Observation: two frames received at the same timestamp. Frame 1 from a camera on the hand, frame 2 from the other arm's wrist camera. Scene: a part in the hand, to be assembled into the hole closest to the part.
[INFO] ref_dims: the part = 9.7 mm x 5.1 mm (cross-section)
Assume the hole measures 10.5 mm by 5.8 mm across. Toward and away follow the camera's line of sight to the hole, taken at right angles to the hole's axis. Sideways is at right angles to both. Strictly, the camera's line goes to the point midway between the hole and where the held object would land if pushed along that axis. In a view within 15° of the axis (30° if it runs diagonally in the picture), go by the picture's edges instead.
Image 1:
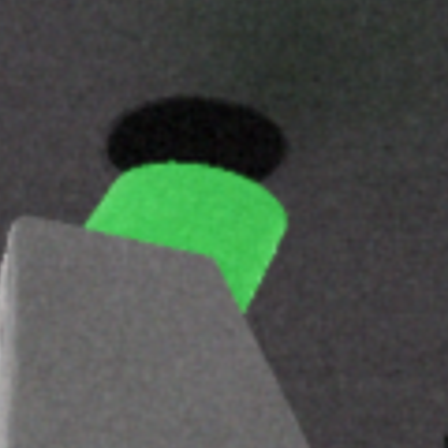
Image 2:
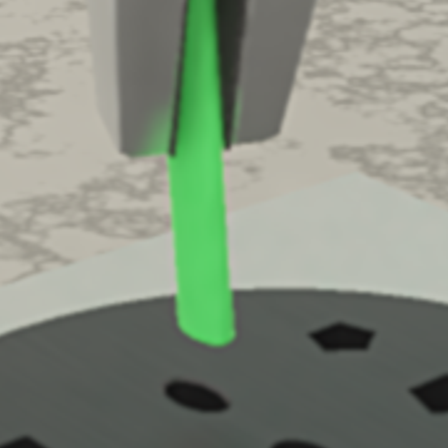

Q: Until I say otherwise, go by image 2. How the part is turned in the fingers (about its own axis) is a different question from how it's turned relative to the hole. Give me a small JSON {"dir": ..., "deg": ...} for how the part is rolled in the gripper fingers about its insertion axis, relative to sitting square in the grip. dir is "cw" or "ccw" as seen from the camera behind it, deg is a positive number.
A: {"dir": "ccw", "deg": 10}
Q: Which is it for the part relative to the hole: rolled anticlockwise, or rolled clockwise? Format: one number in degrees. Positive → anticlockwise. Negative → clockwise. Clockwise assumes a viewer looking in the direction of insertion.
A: -9
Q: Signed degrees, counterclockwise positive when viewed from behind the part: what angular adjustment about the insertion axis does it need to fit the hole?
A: +9
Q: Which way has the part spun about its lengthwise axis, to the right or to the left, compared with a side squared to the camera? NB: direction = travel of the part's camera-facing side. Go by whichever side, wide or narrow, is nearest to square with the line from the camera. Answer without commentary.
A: Right
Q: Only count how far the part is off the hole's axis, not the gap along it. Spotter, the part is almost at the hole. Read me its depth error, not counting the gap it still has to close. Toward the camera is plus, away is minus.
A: +1.8 mm
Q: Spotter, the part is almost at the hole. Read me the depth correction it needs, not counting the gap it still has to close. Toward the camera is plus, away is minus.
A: -1.8 mm
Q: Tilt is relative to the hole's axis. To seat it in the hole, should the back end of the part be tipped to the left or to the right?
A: right
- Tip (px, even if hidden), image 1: (199, 205)
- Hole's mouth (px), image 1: (192, 150)
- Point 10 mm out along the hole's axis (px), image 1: (155, 209)
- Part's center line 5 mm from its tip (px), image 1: (179, 240)
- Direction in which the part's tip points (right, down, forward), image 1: [0.24, -0.44, 0.87]
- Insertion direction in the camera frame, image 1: [0.22, -0.42, 0.88]
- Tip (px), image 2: (206, 331)
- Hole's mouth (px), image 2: (195, 394)
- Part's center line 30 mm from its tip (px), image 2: (190, 91)
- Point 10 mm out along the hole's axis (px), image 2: (193, 321)
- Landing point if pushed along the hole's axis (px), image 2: (208, 401)
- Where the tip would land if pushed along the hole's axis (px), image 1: (232, 149)
